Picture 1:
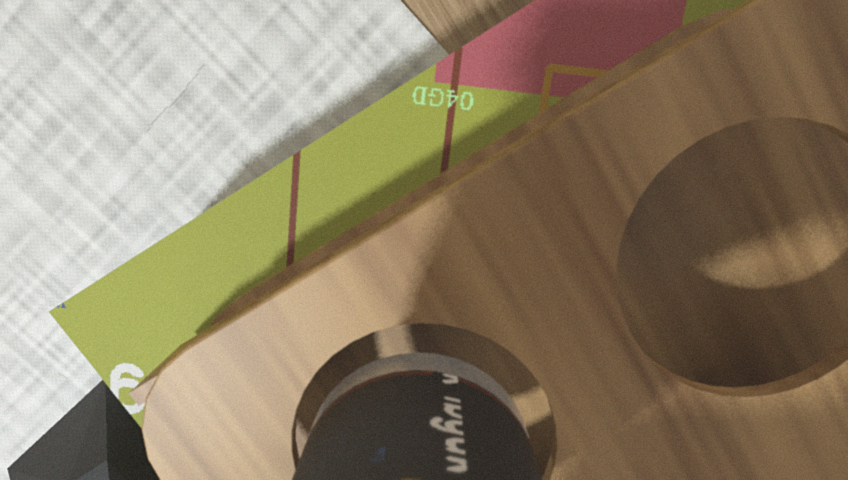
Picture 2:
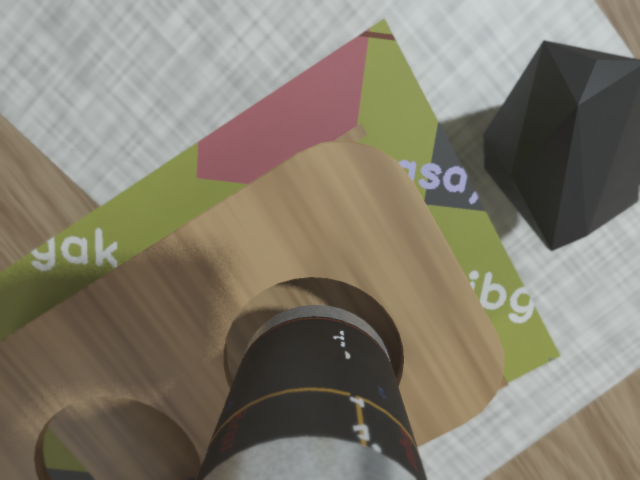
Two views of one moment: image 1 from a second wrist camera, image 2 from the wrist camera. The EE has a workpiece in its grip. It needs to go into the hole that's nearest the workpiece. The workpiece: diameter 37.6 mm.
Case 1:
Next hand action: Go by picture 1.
It's lined up and straight, so guide it straight in.
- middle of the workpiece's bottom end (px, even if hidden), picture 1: (419, 448)
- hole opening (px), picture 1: (423, 448)
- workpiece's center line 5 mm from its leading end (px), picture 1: (418, 465)
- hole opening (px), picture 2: (313, 362)
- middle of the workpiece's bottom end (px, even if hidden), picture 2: (316, 369)
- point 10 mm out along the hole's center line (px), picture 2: (312, 386)
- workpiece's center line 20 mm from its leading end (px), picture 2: (314, 424)
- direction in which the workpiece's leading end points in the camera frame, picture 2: [0.01, -0.23, 0.97]
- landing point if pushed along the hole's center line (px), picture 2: (316, 366)
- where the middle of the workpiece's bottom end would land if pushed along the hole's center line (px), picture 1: (419, 443)
